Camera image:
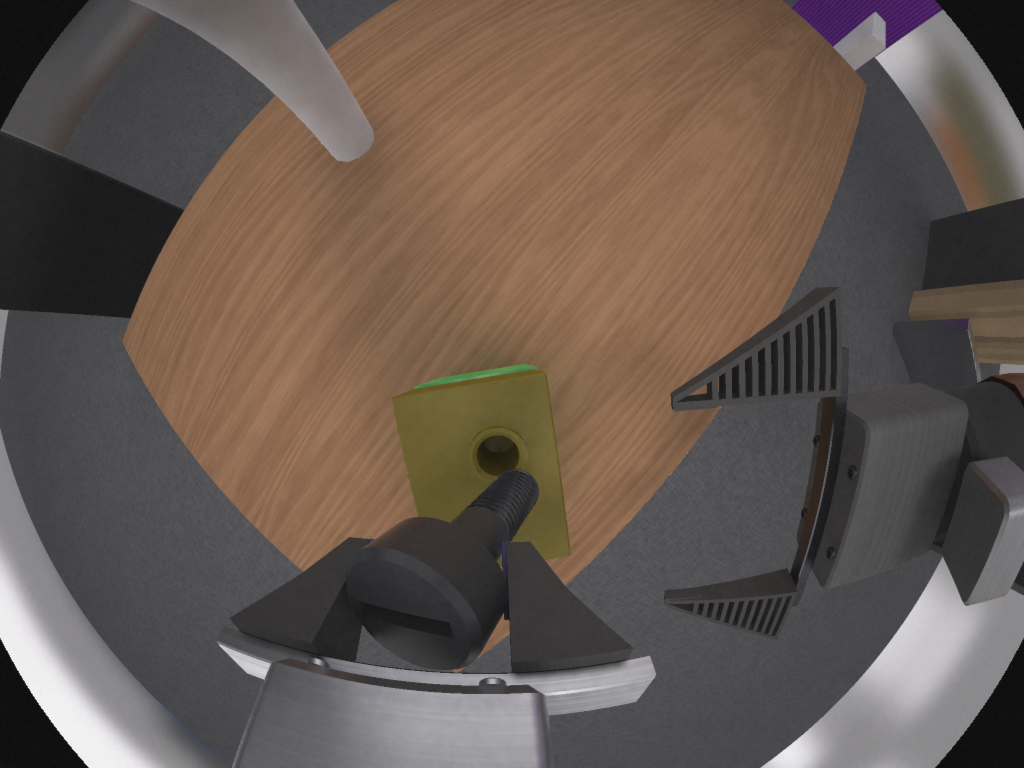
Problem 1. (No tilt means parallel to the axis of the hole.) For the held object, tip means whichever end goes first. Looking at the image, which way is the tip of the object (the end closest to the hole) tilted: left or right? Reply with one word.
right

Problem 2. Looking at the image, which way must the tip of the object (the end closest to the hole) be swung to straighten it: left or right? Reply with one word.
left

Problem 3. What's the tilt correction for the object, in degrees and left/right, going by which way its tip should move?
20° left

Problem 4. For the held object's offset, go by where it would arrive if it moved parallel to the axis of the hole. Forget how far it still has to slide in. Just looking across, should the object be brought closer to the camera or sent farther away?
closer

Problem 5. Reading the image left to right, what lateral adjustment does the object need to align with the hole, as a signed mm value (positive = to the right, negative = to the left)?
-8 mm
